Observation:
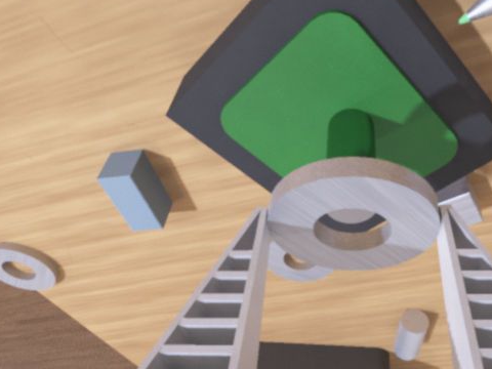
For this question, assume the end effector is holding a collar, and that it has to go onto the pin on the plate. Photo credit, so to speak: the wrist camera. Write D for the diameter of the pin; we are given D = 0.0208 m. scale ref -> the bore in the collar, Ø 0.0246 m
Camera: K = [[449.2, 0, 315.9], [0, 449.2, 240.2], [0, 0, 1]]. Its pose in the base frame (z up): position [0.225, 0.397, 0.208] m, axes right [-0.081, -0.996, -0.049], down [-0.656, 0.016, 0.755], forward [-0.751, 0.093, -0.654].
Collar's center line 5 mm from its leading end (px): [352, 225]
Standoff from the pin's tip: 20.5 mm
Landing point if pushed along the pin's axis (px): [352, 170]
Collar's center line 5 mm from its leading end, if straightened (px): [352, 223]
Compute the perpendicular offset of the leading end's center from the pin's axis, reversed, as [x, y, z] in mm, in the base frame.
[-16.6, 0.8, 0.0]
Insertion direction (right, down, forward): [0.05, -0.75, 0.65]
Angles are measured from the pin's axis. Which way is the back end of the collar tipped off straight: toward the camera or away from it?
The back end is tipped away from the camera.
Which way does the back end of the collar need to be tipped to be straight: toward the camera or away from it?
The back end needs to be tipped toward the camera.
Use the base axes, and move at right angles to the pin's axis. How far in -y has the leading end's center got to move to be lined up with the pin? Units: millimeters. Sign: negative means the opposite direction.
-0.8
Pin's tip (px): [351, 204]
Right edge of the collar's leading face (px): [437, 213]
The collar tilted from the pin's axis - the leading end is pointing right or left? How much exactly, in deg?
Right, 1.3°
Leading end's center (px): [352, 212]
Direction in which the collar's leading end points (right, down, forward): [0.06, -0.85, 0.52]
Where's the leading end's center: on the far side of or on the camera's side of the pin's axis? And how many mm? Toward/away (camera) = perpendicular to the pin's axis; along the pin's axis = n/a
Camera's side, 16.6 mm
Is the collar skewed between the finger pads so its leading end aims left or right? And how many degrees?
Right, 1.5°
